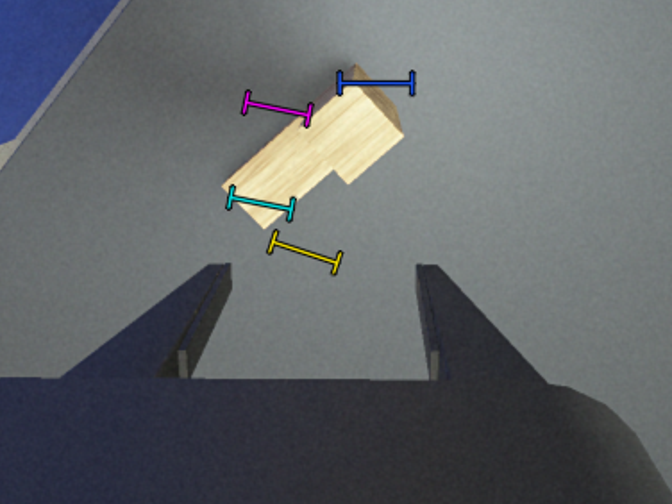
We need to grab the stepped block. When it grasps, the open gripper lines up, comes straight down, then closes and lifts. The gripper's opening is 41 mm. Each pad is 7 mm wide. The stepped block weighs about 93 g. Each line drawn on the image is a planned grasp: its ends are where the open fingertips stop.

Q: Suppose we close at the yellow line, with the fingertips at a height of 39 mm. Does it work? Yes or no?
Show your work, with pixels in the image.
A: Open fingertips: (272, 241) and (337, 263)
Way in: clear.
Between the pads: nothing. They close 58 mm to the side of it.
Answer: No
